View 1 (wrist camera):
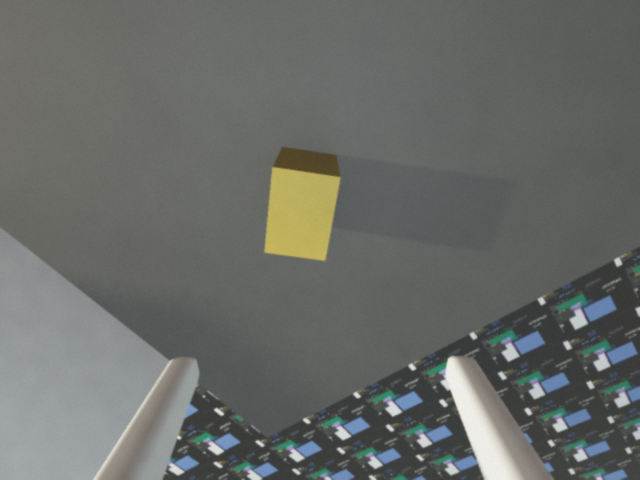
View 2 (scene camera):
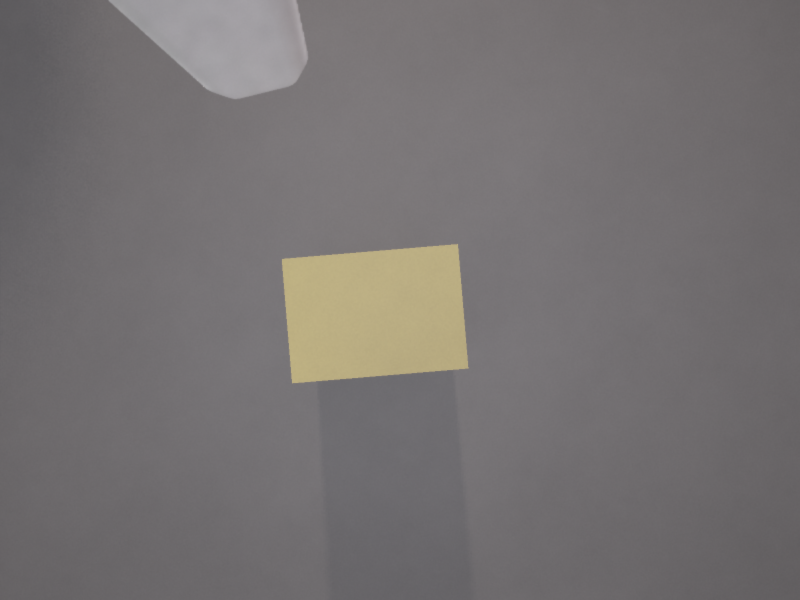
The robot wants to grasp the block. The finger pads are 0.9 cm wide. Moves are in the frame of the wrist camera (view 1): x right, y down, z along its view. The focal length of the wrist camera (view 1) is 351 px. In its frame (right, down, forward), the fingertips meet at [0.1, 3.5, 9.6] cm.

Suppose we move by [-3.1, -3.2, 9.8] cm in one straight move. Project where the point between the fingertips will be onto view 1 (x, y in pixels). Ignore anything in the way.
[264, 244]

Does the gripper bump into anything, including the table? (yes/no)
no
